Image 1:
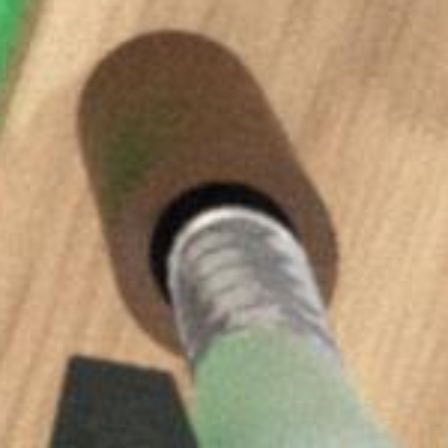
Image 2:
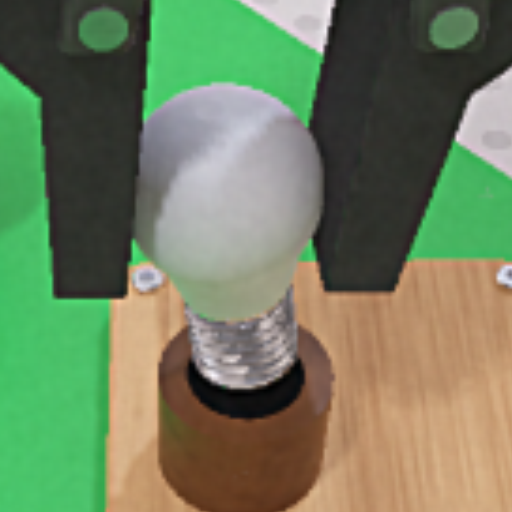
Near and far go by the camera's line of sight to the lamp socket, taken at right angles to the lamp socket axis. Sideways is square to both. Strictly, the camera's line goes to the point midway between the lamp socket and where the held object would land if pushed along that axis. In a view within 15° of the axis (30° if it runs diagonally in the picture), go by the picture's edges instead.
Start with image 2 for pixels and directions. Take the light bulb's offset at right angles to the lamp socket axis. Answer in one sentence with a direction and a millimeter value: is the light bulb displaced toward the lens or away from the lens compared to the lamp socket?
It is displaced 1.1 mm away from the lens.
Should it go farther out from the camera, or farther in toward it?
Farther in toward the camera, 1.1 mm.
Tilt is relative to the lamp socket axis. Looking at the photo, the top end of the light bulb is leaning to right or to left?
left
